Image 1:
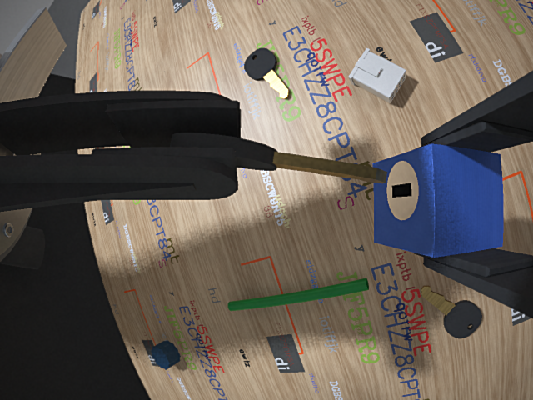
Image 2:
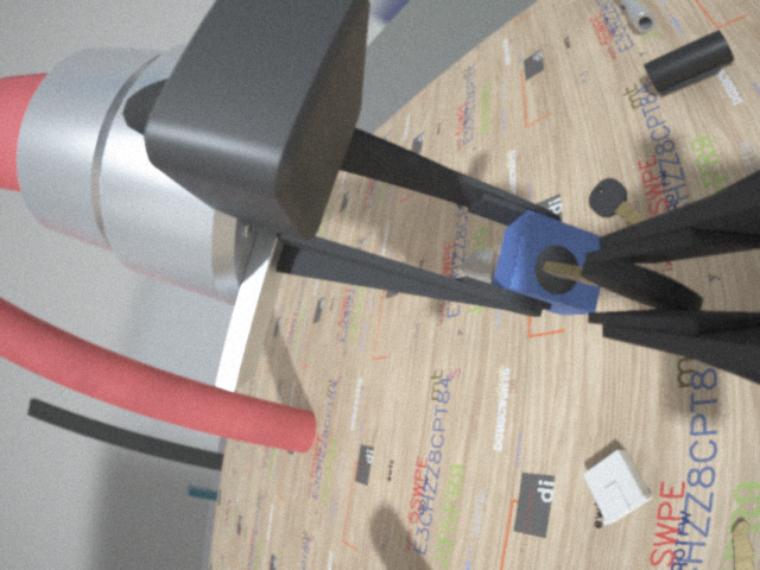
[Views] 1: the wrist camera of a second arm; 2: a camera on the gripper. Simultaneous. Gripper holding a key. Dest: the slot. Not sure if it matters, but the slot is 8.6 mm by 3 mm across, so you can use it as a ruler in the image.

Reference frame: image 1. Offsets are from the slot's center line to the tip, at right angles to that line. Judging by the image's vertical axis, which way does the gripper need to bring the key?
Down

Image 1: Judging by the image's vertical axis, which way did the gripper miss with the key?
Up

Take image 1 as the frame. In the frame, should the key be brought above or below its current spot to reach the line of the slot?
Below

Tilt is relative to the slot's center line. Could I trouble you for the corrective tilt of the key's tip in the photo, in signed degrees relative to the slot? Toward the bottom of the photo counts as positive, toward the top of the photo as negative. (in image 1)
-9°

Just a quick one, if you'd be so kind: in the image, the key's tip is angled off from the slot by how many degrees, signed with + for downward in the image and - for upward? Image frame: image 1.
+9°

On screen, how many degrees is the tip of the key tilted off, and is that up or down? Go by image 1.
9°, down

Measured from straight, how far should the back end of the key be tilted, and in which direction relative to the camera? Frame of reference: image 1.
13°, toward the camera

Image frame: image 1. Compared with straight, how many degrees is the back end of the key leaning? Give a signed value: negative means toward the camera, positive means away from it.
+13°

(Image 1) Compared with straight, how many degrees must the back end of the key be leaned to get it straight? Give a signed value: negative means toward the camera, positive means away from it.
-13°

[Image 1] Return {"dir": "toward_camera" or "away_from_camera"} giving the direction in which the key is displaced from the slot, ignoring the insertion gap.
{"dir": "toward_camera"}

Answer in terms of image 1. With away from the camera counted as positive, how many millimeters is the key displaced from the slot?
-4.5 mm
